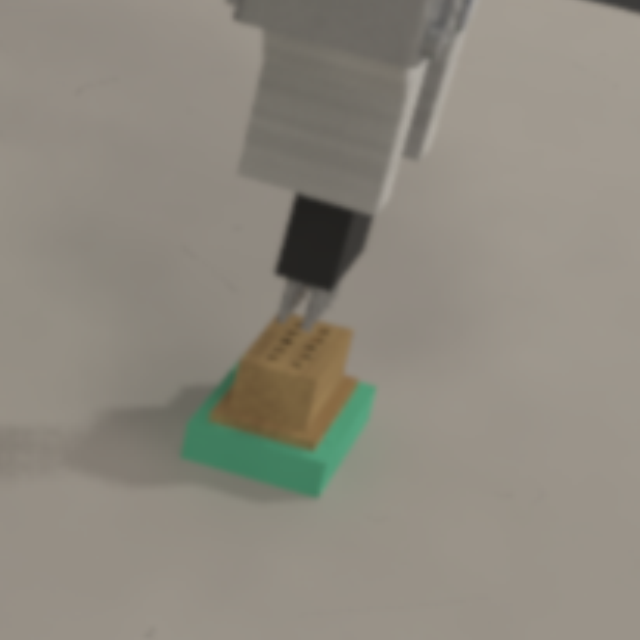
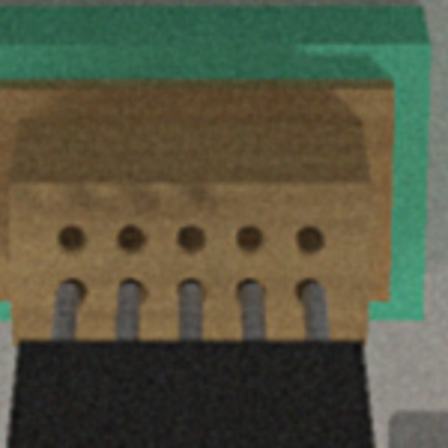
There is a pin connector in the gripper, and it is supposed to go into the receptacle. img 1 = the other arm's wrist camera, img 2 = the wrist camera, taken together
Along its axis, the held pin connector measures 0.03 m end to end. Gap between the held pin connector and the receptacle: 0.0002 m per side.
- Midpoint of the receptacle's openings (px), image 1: [297, 344]
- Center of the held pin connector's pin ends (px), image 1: [306, 309]
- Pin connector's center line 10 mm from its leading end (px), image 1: [325, 242]
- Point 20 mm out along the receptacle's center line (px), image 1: [327, 210]
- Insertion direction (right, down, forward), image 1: [-0.10, 0.90, 0.43]
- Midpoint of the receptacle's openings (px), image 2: [189, 266]
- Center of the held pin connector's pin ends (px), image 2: [190, 320]
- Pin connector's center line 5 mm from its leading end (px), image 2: [190, 376]
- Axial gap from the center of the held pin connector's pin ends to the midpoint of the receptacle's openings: 5.4 mm
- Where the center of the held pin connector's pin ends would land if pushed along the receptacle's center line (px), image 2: [190, 267]
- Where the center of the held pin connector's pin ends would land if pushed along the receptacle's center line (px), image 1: [298, 344]
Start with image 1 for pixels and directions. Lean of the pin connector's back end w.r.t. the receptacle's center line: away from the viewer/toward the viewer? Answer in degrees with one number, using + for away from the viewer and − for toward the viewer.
0
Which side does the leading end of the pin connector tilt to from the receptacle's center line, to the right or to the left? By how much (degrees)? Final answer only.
3 deg left
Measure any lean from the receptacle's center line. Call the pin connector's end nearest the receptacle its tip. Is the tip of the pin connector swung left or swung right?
It's swung left.
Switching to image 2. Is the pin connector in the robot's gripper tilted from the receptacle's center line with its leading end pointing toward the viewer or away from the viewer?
Toward
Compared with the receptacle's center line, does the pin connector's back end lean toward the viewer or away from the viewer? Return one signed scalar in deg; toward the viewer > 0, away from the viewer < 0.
-3
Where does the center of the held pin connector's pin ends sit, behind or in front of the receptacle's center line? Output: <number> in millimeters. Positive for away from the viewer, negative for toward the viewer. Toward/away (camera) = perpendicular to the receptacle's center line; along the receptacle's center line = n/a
+0.1
